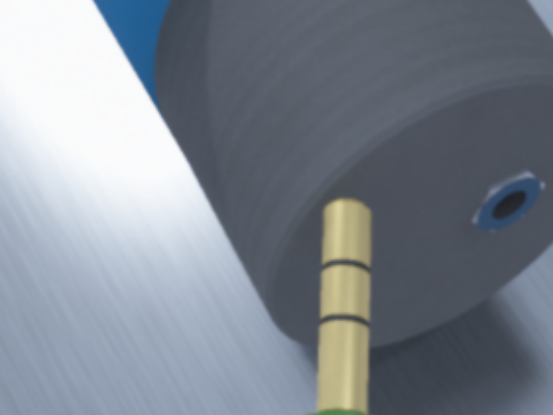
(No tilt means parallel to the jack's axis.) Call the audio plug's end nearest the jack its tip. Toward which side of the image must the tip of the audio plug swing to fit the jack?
Left
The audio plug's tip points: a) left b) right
b
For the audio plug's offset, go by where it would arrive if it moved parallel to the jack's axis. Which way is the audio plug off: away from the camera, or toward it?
toward
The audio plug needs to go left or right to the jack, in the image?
Right
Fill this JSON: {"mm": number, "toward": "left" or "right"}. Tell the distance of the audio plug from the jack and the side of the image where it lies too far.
{"mm": 20.5, "toward": "left"}
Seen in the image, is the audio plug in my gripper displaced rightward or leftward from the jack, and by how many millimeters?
Leftward, 20.5 mm
